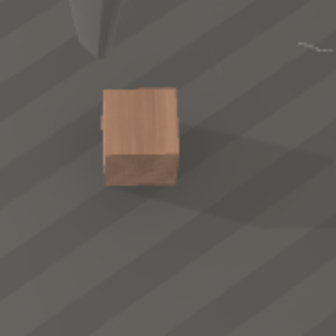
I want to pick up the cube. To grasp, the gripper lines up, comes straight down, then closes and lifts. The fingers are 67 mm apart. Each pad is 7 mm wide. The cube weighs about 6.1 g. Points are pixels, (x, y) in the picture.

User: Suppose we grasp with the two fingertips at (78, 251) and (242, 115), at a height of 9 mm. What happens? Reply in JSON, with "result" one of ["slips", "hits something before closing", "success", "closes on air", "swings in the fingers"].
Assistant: {"result": "slips"}
